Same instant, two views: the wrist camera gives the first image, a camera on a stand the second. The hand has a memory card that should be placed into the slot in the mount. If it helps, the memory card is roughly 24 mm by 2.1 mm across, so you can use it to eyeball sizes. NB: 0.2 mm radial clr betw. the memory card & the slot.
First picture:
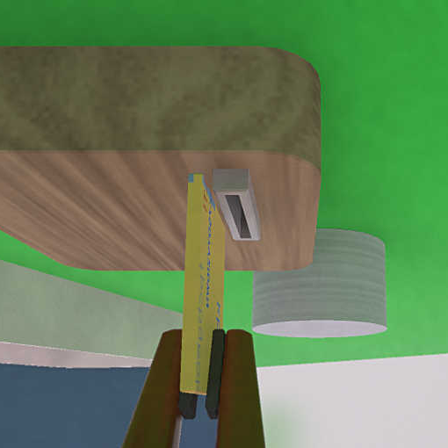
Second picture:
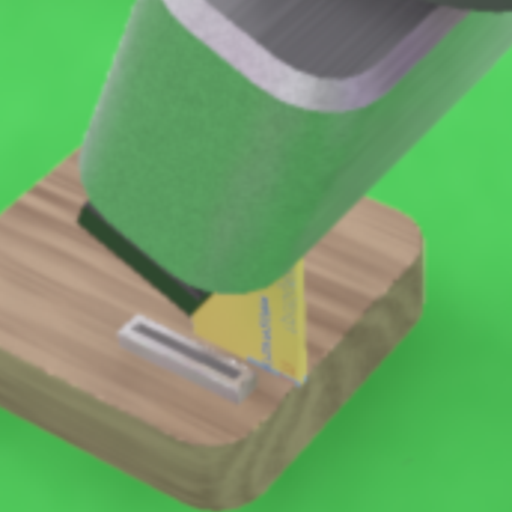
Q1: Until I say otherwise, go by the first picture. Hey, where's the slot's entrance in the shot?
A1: [239, 219]
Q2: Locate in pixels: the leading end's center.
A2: [209, 204]
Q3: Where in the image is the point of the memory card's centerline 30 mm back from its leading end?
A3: [203, 381]
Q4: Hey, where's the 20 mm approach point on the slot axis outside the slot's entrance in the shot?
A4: [237, 321]
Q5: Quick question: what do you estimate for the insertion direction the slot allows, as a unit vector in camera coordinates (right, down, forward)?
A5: [0.00, -0.99, 0.15]
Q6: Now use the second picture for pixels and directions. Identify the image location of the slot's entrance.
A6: [186, 350]
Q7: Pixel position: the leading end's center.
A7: [249, 356]
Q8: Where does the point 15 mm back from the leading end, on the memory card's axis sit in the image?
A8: [246, 298]
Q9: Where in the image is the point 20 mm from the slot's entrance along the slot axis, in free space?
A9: [178, 271]
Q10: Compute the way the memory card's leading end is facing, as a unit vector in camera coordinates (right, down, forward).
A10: [0.00, 0.75, 0.66]
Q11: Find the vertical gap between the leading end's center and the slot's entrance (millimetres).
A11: 1.5 mm
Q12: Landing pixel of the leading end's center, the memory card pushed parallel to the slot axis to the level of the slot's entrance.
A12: [250, 362]
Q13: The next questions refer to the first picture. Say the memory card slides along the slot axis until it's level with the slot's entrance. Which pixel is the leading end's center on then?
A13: [209, 196]
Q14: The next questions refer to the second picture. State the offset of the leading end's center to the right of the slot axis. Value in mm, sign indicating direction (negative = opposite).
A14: 11.4
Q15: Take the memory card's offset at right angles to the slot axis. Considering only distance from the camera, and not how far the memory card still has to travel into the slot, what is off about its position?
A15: It is too close to the camera
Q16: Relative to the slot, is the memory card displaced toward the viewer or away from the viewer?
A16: Toward the viewer
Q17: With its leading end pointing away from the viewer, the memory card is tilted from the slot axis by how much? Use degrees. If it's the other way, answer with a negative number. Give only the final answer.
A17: 1
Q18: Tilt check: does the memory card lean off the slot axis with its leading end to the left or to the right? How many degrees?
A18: Left, 1°
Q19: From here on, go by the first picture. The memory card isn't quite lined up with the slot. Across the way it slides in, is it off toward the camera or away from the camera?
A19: toward
